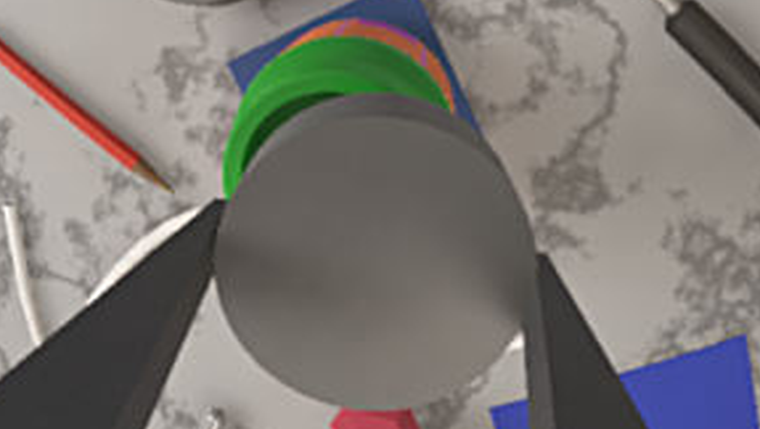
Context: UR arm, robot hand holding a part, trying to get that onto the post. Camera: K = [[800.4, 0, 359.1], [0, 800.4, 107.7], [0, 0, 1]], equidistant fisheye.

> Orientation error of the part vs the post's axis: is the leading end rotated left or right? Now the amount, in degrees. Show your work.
Leading end at [376, 232]
10 mm back along its center line: [375, 253]
If it were straight, that would be at [373, 252]
The difference has a component of 2.7 px right
At about 5.58 px/mm, that's 2.7 / 5.58 = 0.5 mm
Its back end leans asin(0.5 / 10) = 3° that way, so its leading end points left
Final answer: 3° left
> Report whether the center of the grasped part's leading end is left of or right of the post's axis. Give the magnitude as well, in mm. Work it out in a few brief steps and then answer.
Leading end at [376, 232], post at [330, 183]
Gap along the axis ≈ 25.2 mm
Pushed straight on, it lands at [383, 192]
Its miss has a component of 53.6 px right
Scale that way ≈ 4.53 px/mm
Offset = 53.6 / 4.53 = 11.8 mm
Final answer: 11.8 mm right
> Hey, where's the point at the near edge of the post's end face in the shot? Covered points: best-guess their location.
[359, 80]
